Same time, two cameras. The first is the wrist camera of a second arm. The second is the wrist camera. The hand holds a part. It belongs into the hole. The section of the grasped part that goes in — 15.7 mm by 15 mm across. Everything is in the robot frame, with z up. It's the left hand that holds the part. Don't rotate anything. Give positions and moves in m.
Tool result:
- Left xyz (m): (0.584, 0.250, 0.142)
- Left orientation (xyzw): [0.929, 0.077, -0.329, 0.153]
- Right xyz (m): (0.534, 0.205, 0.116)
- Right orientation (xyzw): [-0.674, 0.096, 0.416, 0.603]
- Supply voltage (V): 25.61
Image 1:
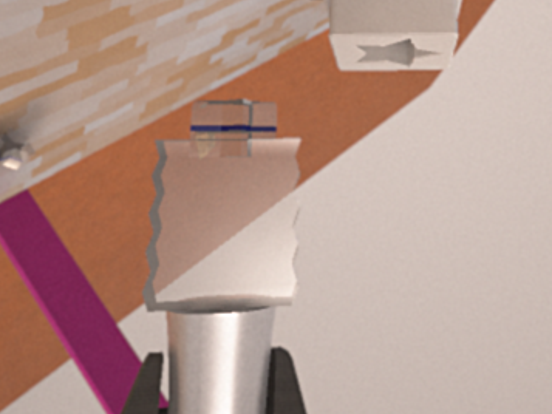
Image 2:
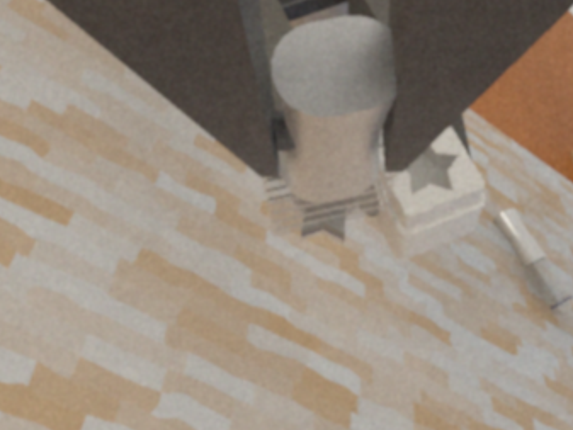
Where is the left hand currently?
(0.584, 0.250, 0.142)
